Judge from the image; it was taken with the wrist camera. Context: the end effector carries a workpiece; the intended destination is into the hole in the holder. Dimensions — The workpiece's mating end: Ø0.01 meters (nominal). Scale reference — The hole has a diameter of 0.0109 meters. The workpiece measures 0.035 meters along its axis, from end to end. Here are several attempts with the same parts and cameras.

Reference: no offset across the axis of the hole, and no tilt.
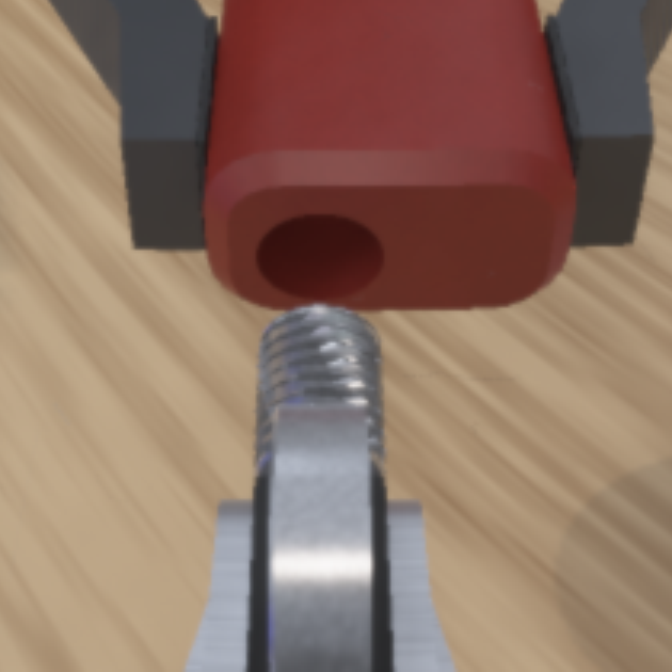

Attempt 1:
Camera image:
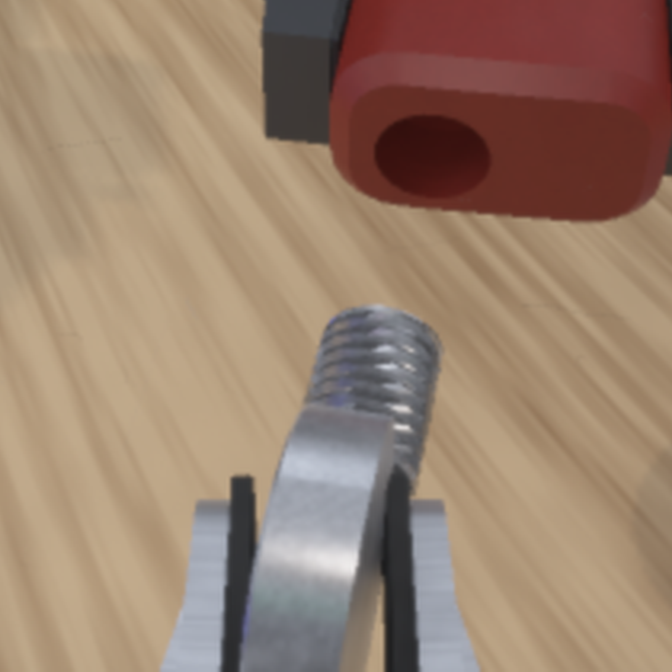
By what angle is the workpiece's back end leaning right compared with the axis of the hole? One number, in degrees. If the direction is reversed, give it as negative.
-3

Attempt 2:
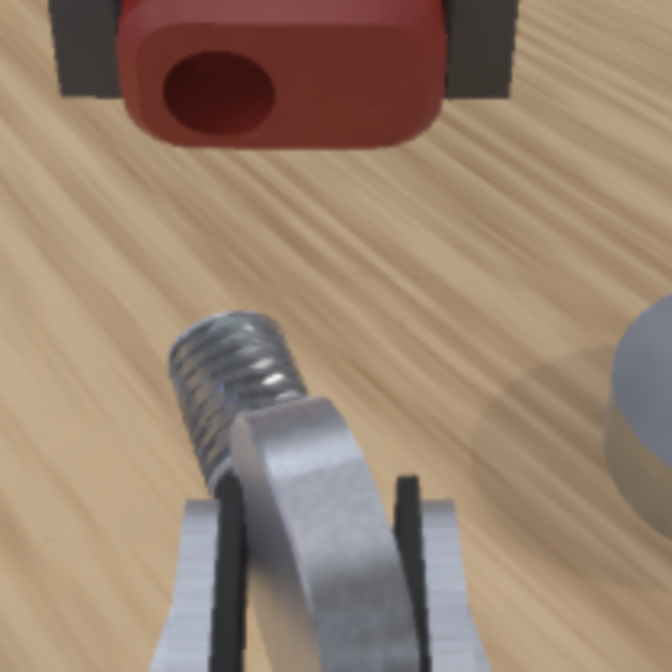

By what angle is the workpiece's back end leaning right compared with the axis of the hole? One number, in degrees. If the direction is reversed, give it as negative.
+18

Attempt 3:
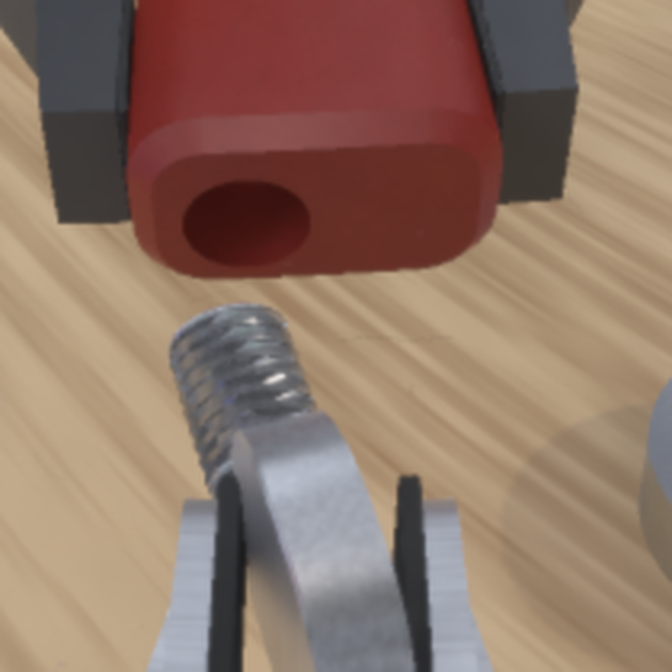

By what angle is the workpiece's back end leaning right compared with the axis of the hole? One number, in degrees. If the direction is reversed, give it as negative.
+13

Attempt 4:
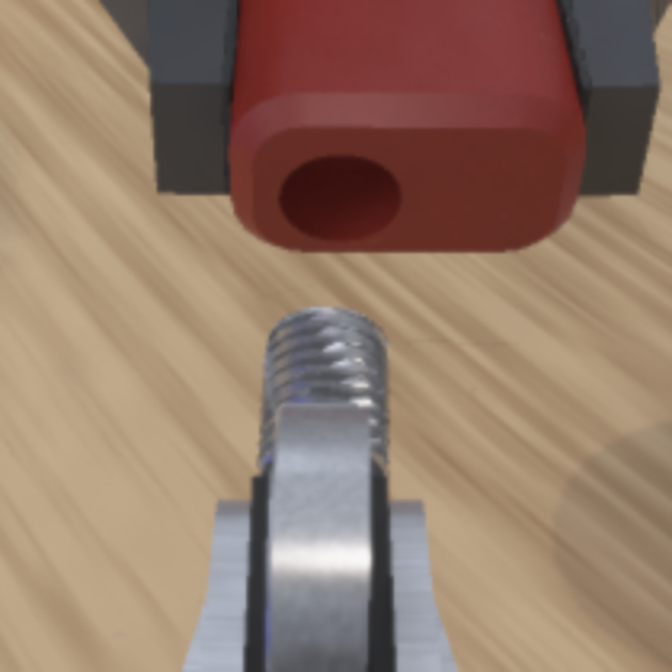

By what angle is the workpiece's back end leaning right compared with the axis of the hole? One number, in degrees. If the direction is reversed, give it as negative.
-1
